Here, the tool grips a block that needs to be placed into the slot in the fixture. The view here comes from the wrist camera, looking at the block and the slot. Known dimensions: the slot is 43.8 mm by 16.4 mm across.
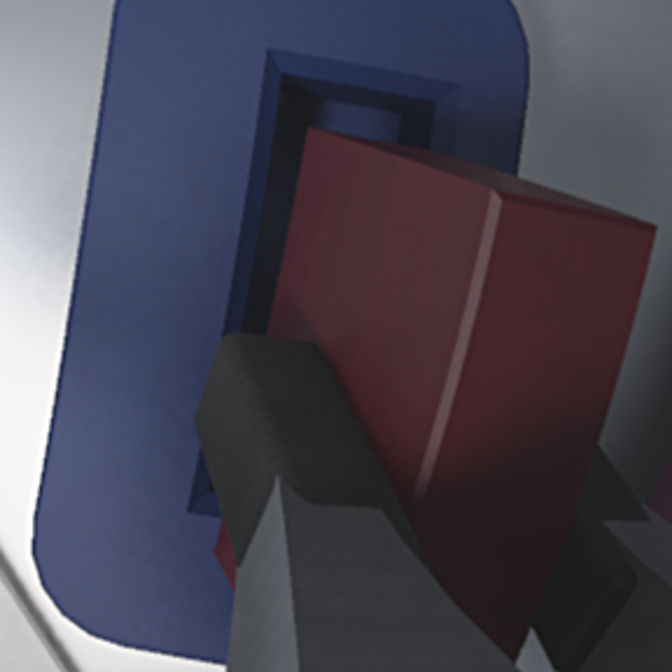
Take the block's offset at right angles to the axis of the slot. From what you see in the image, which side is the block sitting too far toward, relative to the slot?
The left
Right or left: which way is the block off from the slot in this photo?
It's off to the left.
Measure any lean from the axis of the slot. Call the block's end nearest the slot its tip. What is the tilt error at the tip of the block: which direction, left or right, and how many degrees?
Left, 14°
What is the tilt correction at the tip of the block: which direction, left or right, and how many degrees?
Right, 14°
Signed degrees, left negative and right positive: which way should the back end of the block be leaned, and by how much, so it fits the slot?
-14°
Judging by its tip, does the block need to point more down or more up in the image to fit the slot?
down
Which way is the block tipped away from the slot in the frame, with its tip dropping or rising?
rising
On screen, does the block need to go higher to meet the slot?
Yes
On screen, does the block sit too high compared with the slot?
No
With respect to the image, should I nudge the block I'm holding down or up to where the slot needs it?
up
